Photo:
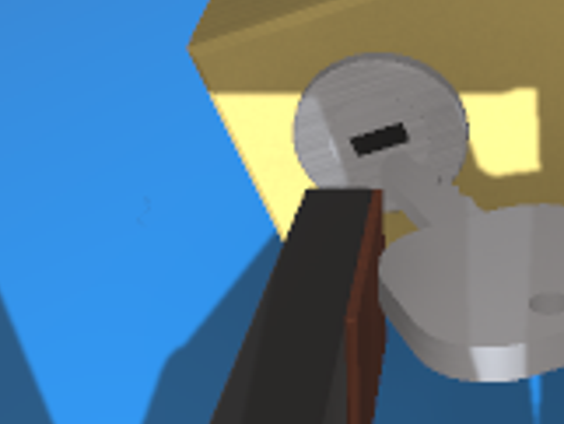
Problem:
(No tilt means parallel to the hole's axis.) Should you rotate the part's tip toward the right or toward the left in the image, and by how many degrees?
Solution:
Toward the right, 24°
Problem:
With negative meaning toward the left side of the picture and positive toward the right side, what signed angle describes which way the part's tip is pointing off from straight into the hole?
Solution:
-24°
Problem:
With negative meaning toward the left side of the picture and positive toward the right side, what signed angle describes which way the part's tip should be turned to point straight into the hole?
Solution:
+24°
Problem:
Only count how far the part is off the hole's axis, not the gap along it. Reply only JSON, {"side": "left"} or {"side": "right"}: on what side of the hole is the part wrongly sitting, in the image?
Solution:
{"side": "right"}
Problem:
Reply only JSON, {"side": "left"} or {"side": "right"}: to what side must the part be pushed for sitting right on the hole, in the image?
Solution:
{"side": "left"}
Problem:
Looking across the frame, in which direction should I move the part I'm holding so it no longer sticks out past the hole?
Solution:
To the left.
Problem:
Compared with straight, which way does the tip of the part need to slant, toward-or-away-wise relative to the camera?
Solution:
Toward the camera
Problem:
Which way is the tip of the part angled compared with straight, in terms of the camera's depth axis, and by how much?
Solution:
Away from the camera, 16°
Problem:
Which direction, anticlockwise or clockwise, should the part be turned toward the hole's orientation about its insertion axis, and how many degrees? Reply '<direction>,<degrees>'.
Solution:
anticlockwise,20
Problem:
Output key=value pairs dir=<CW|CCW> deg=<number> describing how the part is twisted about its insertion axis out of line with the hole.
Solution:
dir=CW deg=20
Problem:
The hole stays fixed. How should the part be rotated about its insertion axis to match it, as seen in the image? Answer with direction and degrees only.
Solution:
counterclockwise 20 degrees
